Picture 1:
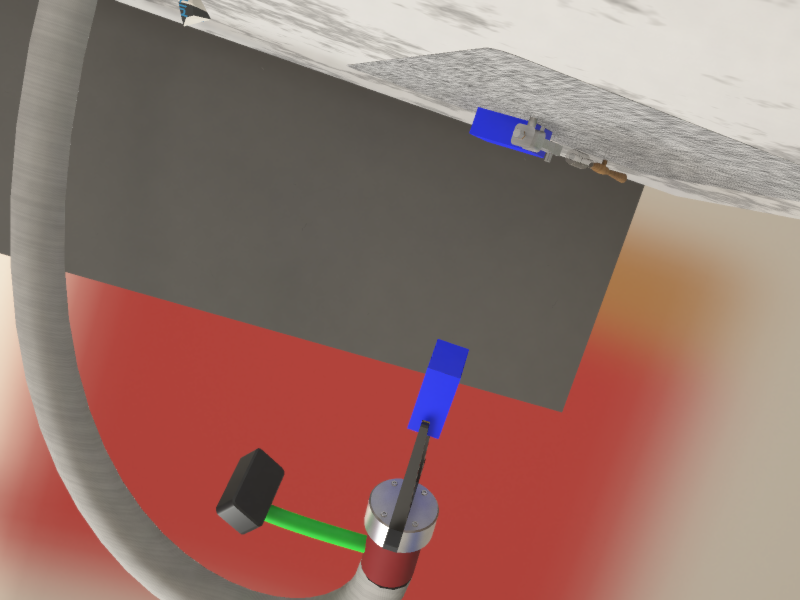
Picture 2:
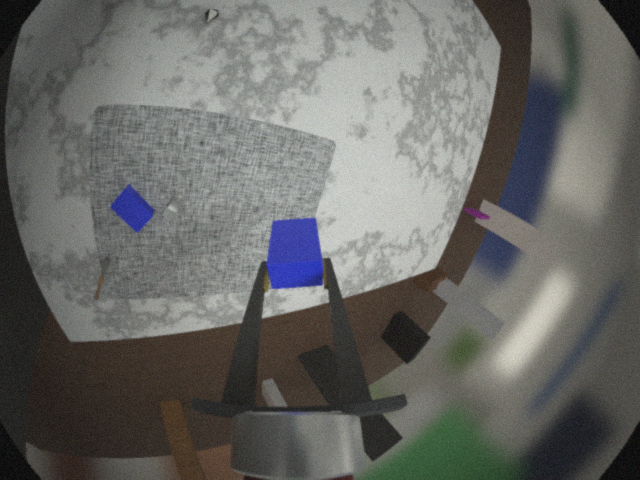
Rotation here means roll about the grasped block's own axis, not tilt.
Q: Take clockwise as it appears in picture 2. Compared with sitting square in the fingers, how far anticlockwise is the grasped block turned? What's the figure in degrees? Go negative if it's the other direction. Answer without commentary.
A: 0.0
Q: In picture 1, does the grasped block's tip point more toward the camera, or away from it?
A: toward
